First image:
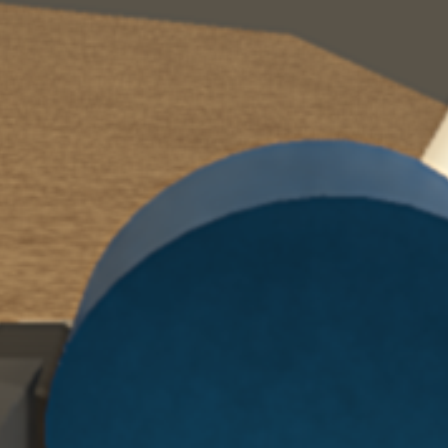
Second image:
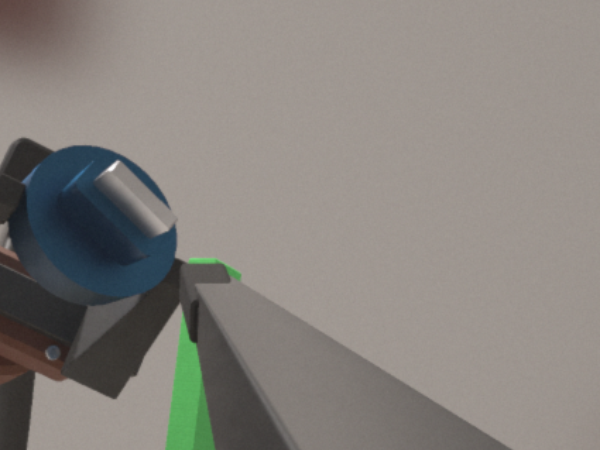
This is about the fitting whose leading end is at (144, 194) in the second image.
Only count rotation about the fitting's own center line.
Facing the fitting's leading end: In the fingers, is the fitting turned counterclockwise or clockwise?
Clockwise

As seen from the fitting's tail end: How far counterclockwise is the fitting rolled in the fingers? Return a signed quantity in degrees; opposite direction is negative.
19
